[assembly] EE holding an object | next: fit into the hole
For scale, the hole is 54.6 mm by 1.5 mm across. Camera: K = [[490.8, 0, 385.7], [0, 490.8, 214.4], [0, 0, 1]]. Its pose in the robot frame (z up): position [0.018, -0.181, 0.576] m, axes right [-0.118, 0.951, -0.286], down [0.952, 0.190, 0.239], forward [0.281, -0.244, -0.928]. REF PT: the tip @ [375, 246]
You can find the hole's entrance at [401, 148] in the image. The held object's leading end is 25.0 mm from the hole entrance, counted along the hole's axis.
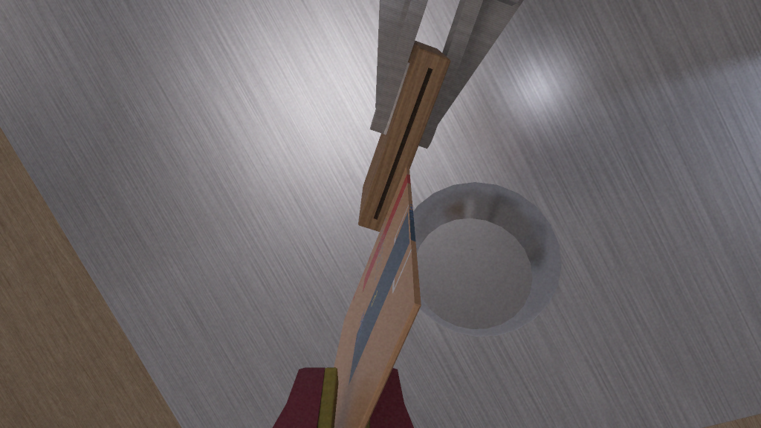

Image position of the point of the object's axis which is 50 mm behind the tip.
[363, 331]

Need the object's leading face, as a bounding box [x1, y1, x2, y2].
[345, 169, 407, 316]

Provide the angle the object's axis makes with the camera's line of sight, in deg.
21°

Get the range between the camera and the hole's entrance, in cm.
16.6 cm

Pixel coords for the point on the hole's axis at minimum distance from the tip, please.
[403, 172]

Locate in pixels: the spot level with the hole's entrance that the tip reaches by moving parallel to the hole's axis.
[376, 214]

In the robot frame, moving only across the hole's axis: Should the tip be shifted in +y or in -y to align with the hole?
+y

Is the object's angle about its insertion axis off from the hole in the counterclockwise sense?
No.

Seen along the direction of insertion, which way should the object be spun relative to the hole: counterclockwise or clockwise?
It should be spun counterclockwise.

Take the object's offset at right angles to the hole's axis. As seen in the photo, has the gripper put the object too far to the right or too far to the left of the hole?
It has put it too far to the left.

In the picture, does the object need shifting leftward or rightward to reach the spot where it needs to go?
It needs shifting rightward.

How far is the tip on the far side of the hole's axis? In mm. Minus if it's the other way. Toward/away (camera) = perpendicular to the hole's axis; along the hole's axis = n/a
23.9

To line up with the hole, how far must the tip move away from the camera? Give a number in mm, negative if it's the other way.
-23.9

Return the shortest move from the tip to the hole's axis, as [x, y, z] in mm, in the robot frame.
[-24.7, 6.1, 1.1]

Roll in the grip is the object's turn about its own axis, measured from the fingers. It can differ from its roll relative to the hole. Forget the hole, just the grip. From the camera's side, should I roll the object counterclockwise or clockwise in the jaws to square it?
counterclockwise

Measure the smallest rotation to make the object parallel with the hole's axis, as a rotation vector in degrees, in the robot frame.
[-2, 6, -2]

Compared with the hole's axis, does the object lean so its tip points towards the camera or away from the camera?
away

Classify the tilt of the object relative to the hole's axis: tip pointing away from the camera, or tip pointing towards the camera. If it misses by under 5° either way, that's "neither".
away

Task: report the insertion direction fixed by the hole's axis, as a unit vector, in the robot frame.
[-0.12, -0.30, -0.95]

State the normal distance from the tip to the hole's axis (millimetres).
25.5 mm
